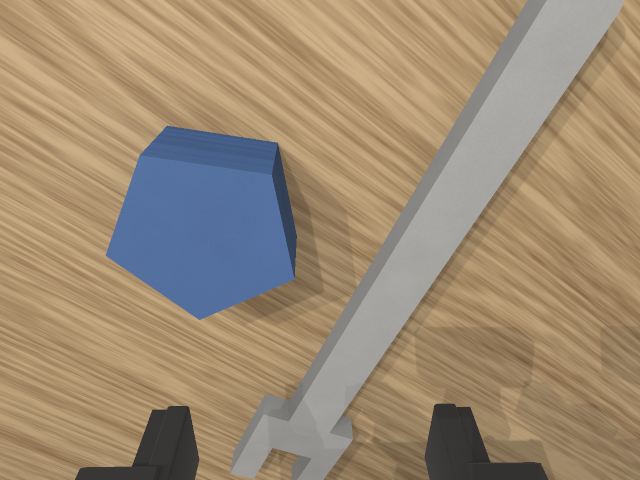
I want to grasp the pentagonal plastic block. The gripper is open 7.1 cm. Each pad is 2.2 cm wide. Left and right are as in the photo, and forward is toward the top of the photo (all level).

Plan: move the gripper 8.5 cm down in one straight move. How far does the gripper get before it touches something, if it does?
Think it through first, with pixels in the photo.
Path of the gripper's tip: (312, 432) to (311, 274)
Height above the table: 8.8 cm to 0.3 cm
After 5.5 cm, a finger hits the pentagonal plastic block at (207, 292).
Answer: About 5.5 cm

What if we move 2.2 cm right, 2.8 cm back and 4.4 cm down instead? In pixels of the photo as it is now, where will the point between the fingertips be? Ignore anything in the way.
(364, 386)

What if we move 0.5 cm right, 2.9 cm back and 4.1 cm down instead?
(325, 393)

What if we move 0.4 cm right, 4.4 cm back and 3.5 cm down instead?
(323, 428)

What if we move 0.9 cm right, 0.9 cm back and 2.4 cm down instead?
(338, 390)

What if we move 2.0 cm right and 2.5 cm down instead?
(368, 370)

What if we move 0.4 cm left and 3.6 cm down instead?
(302, 348)

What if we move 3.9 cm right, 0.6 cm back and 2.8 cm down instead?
(418, 375)

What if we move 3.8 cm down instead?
(312, 344)
